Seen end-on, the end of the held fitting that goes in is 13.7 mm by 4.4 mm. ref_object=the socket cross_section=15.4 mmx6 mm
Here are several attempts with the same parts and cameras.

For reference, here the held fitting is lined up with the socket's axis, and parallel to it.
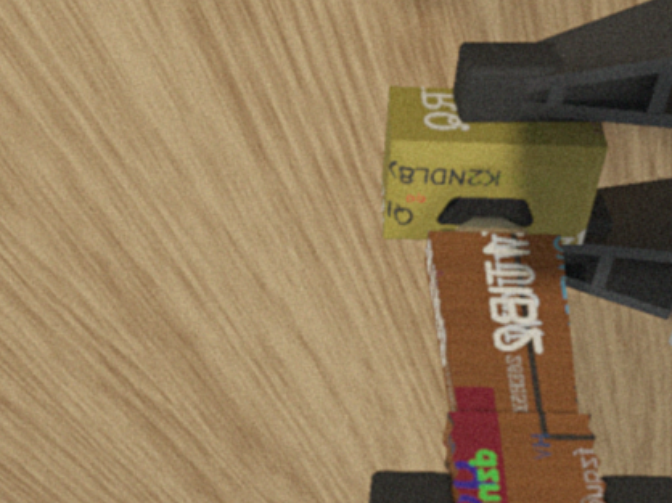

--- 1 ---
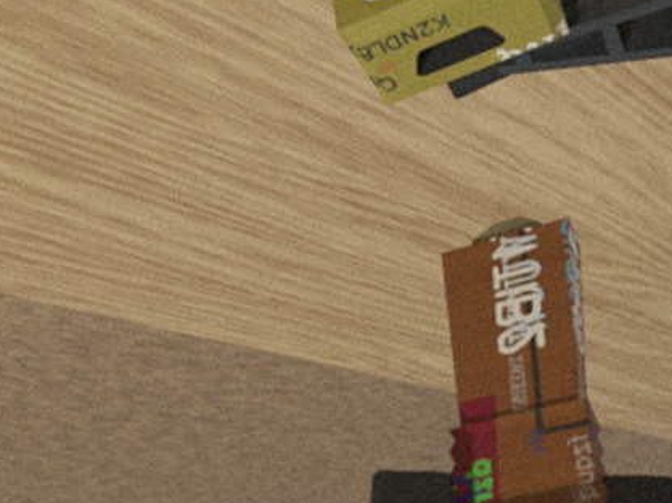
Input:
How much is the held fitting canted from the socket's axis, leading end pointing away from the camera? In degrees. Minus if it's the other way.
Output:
+14

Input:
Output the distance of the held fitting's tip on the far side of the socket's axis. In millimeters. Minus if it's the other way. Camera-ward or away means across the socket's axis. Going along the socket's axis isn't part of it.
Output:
+9.6

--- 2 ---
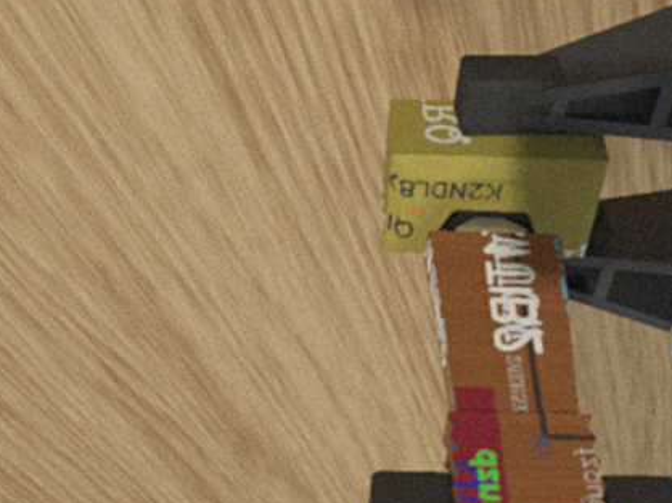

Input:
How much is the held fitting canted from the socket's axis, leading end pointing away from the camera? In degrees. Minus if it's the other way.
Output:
0

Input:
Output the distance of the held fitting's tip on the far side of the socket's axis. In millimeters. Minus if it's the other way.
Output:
-0.8

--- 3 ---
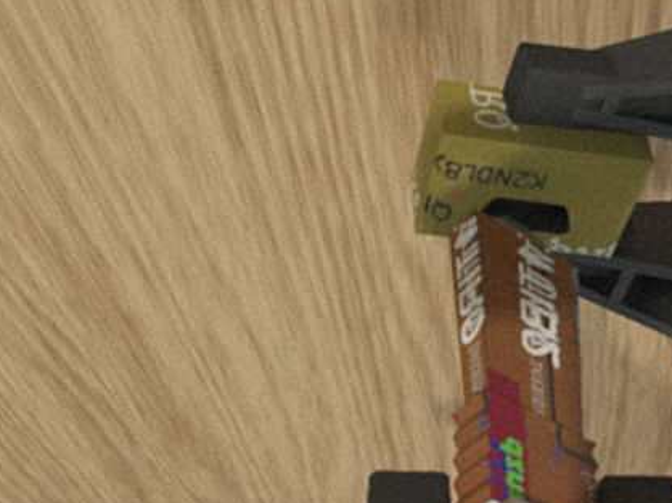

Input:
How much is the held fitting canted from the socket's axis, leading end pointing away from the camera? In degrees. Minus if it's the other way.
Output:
+1

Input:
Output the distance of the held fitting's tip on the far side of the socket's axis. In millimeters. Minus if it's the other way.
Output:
+1.0

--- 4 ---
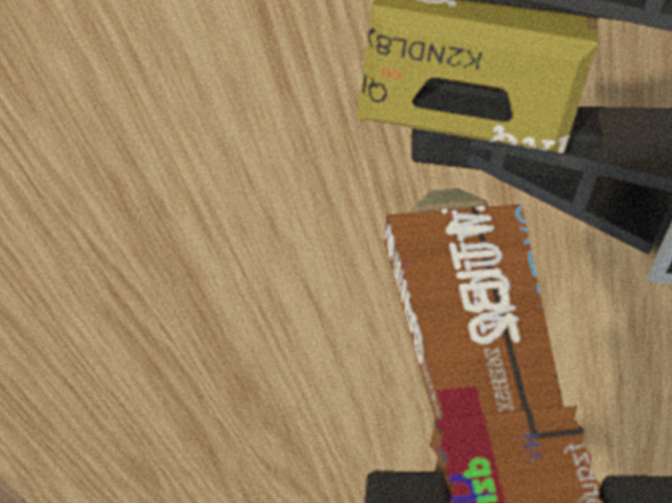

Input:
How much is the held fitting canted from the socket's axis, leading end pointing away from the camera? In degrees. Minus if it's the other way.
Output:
-9

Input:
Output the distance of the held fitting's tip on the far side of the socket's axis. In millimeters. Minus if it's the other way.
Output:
+9.9

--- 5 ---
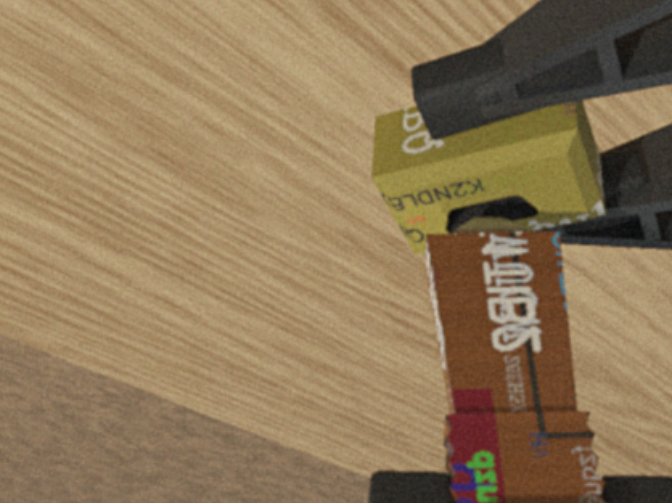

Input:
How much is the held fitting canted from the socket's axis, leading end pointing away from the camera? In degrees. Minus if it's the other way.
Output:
+7

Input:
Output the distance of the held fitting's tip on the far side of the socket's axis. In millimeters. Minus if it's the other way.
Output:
-3.0
